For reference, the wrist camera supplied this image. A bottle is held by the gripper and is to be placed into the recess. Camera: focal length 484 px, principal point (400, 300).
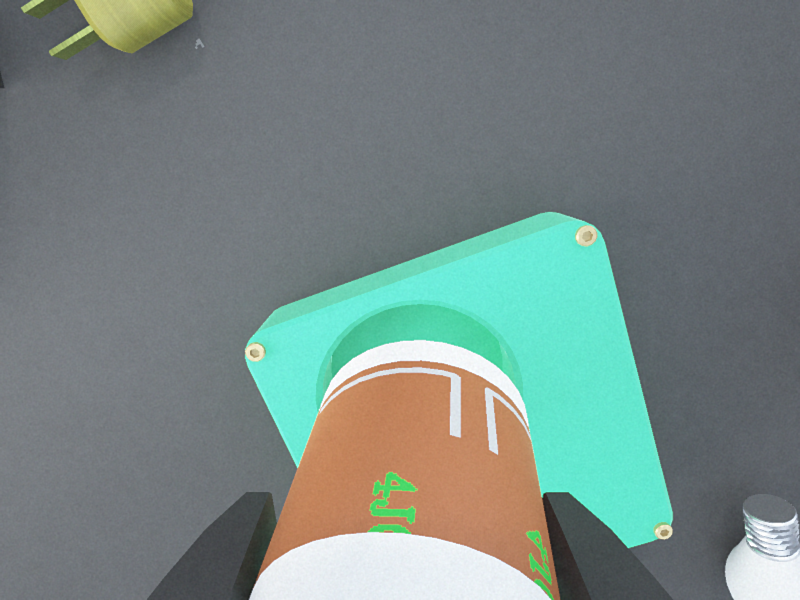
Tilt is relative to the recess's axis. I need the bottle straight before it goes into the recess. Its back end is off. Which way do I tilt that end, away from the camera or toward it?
Toward the camera.
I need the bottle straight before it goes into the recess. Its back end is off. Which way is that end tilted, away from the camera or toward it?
Away from the camera.
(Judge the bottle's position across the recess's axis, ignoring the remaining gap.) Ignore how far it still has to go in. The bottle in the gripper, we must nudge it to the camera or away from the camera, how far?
Away from the camera, 3 mm.
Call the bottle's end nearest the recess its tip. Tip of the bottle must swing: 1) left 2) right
1
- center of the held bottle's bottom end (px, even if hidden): (423, 421)
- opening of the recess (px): (419, 399)
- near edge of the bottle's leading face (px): (413, 342)
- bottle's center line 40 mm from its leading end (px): (411, 550)
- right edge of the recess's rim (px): (517, 391)
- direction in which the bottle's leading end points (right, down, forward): [0.10, -0.48, 0.87]
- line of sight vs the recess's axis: 28°
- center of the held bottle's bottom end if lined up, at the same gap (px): (421, 430)
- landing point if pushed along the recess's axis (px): (420, 391)
